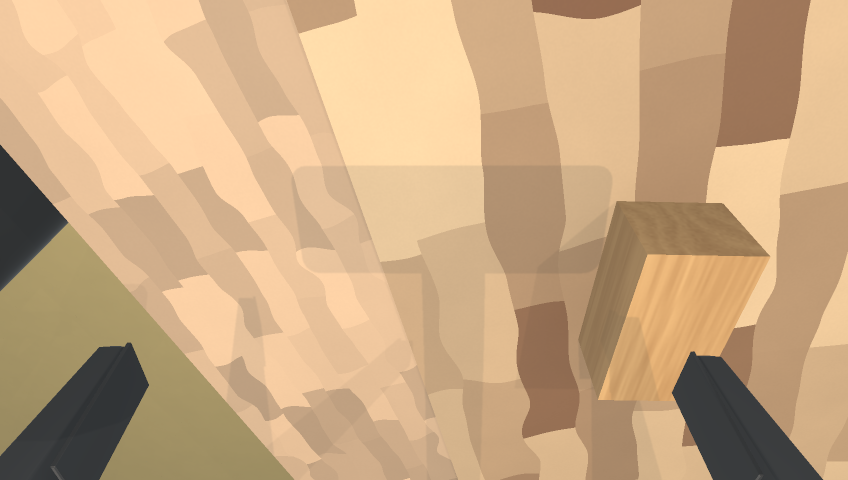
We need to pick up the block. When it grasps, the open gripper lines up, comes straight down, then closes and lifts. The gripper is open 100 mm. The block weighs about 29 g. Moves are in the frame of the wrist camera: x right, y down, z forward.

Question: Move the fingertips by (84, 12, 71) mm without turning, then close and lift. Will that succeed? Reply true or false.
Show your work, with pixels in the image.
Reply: Open fingertips: (524, 349) and (833, 354)
Their height above the table: 17 mm
Way in: clear.
The fingers overlap it by 10 mm from their tips.
Width at the pads: 32 mm
Once gripped, the pads press on it about 5° from head-on.
Weight: about 29 g
Center of mass: (658, 305), 17 mm horizontally from the middle of where it's gripped
The pads can hold that.
Answer: true

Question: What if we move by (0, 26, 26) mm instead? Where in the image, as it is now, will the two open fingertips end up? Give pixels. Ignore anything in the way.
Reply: (200, 448) and (627, 454)

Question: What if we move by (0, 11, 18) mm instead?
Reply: (186, 392) and (640, 398)

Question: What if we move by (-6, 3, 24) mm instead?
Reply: (168, 354) and (603, 361)

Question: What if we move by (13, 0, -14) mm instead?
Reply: (175, 384) and (801, 393)

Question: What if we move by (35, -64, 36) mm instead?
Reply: (358, 76) and (749, 86)

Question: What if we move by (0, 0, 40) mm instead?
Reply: (224, 327) and (605, 333)

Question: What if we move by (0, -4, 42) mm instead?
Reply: (227, 311) and (603, 318)
